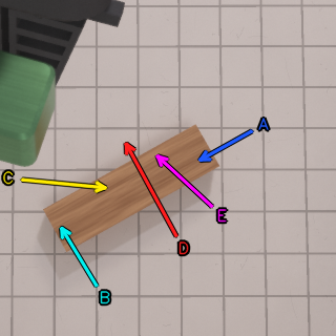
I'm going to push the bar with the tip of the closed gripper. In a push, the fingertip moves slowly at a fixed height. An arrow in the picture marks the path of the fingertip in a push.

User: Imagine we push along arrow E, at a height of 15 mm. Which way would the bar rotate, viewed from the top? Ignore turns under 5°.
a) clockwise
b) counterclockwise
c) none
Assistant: b
